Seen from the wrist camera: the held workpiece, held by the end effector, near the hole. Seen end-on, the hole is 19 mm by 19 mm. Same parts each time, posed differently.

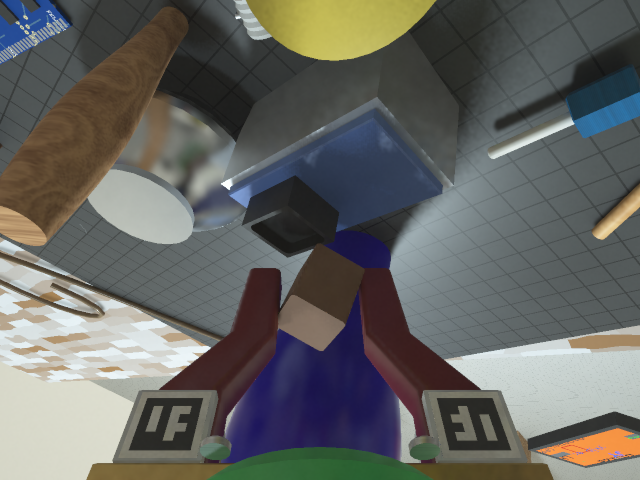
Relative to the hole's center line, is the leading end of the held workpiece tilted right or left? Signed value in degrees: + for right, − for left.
11
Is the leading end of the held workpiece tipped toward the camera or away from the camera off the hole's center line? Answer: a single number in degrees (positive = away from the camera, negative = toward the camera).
15
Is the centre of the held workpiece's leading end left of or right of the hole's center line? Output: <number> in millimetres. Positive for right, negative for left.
16.2

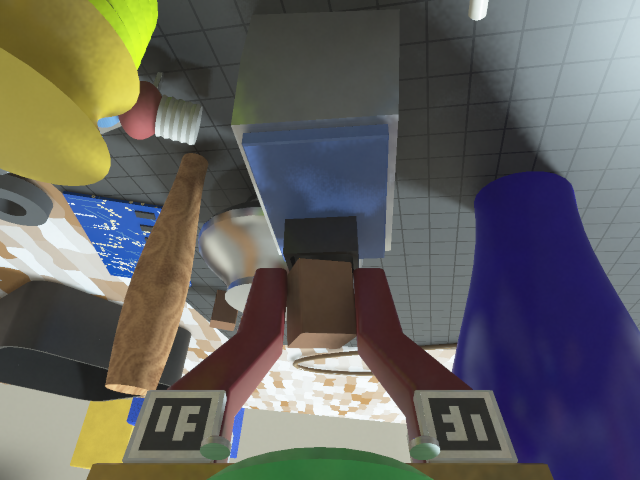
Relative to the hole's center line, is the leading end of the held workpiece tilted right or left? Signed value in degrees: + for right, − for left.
-4
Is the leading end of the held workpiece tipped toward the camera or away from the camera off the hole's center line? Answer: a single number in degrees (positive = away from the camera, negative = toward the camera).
-4
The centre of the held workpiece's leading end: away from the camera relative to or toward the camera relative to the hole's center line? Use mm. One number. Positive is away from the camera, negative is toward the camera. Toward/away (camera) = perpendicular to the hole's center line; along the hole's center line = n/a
-1.0
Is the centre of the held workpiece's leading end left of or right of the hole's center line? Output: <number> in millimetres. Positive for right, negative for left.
-1.9

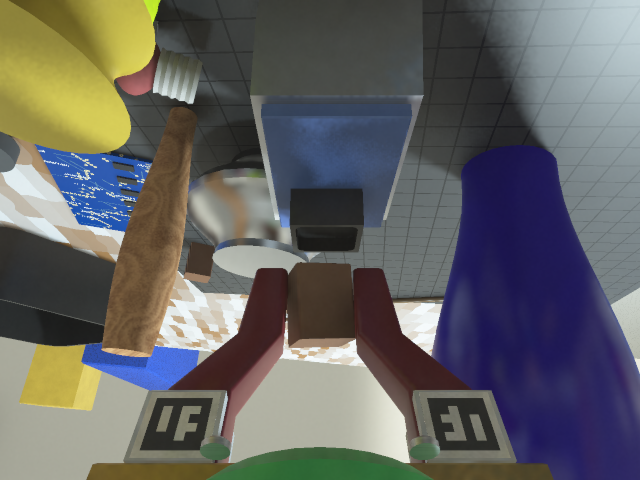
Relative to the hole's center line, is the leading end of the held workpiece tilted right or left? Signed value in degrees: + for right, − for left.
-3
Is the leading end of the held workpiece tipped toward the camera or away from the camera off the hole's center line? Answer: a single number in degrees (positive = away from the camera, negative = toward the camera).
-3
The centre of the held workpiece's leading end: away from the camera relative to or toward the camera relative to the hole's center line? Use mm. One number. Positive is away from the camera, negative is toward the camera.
0.9
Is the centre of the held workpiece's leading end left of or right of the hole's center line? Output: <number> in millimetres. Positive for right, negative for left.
-2.9

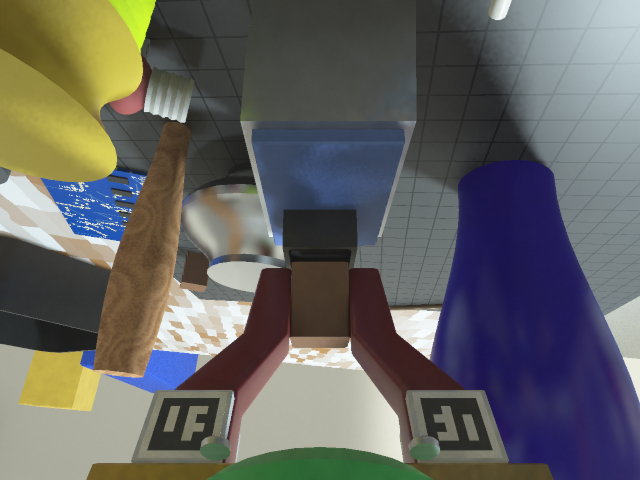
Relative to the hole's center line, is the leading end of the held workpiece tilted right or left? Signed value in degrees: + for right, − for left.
0
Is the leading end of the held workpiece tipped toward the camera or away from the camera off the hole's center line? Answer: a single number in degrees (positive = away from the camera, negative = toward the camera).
0
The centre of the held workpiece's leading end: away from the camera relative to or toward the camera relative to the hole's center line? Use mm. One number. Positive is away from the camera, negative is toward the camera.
0.0
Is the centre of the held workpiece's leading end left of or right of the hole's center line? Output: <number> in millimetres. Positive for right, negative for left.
0.0

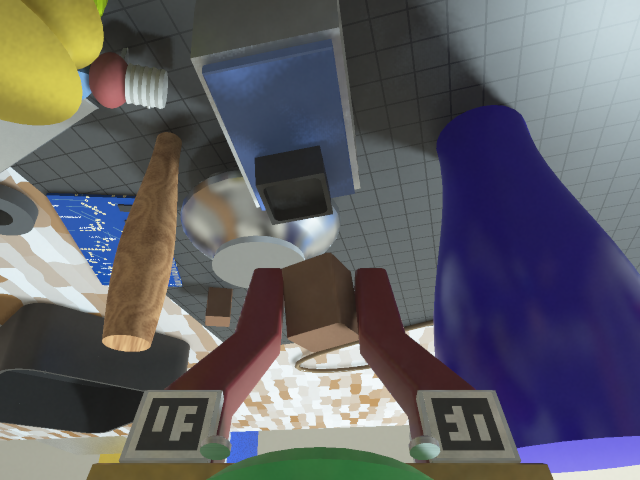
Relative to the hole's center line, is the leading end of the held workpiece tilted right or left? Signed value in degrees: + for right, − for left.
0
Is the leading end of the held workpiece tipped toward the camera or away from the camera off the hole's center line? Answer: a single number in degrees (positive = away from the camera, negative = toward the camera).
-2
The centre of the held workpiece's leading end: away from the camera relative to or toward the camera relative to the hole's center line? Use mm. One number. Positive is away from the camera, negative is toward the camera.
4.3
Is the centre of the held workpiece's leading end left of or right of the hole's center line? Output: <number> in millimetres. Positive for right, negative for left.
4.2

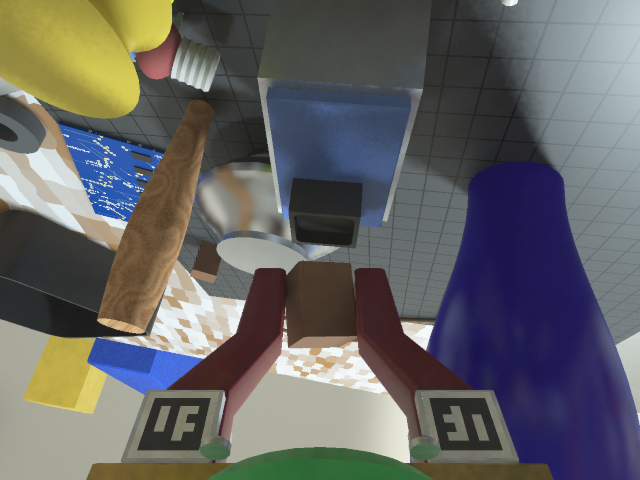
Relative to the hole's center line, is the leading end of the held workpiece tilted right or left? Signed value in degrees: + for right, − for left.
-10
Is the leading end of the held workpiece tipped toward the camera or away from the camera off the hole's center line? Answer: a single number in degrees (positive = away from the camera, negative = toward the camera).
-3
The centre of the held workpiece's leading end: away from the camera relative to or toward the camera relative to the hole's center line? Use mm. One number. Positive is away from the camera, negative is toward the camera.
0.1
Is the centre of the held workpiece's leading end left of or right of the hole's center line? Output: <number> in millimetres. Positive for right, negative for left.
-1.0

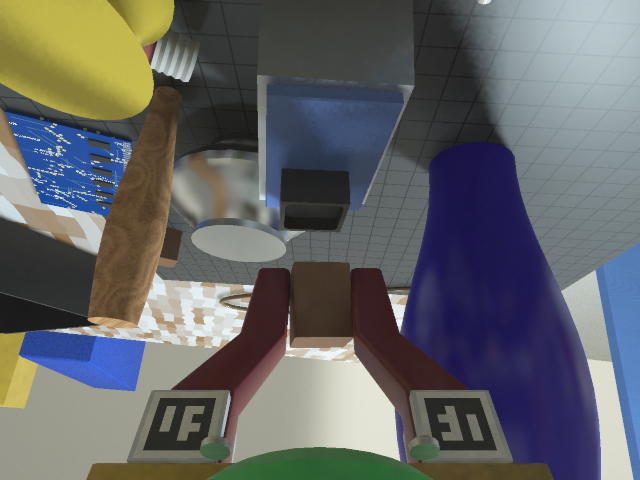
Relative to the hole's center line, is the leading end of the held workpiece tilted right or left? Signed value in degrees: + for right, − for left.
-1
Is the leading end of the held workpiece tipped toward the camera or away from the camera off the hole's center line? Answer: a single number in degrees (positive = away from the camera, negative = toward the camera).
0
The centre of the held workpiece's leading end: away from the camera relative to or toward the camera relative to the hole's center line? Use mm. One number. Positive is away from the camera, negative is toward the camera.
-5.1
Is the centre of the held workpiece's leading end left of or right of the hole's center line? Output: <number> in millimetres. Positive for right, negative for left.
1.6
